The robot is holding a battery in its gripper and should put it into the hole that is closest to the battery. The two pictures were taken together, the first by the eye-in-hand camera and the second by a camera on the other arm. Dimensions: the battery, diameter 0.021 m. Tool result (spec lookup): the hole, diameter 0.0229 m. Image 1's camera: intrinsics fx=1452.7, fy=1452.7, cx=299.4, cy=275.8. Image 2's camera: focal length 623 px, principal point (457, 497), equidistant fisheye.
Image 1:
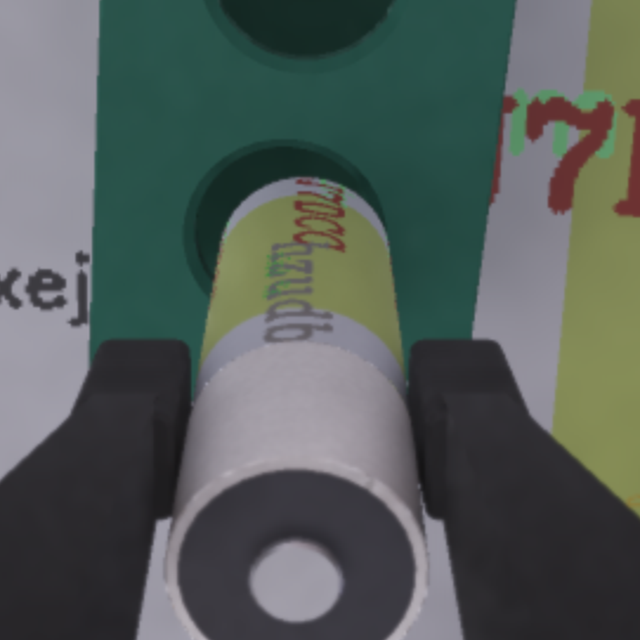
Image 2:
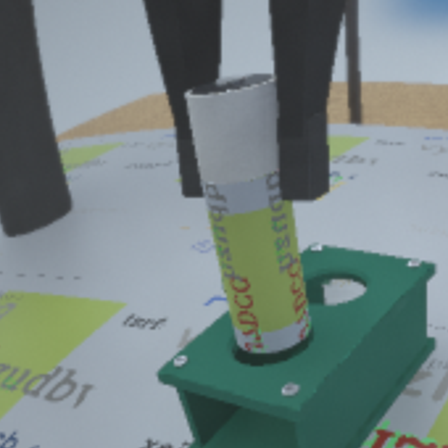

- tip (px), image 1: (304, 257)
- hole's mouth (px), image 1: (284, 237)
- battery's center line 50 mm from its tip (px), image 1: (299, 452)
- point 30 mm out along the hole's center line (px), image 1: (278, 330)
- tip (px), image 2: (273, 332)
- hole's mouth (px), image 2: (270, 339)
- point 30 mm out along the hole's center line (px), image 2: (252, 244)
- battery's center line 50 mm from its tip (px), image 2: (242, 162)
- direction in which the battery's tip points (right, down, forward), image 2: [-0.01, 0.66, 0.75]
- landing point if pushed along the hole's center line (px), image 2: (275, 343)
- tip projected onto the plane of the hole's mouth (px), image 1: (304, 247)

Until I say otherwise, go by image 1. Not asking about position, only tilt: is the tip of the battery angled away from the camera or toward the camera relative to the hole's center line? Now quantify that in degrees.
toward, 1.0°

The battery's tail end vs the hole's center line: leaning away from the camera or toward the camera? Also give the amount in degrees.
away, 1.0°

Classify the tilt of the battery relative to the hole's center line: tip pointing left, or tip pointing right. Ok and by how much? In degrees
right, 0.1°

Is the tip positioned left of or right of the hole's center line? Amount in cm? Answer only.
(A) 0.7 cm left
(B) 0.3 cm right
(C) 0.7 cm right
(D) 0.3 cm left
B

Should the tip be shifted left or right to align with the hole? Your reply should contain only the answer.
left

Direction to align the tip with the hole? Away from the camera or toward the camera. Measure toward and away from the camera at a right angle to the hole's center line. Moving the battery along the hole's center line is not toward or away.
toward

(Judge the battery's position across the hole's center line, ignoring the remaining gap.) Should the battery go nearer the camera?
Yes
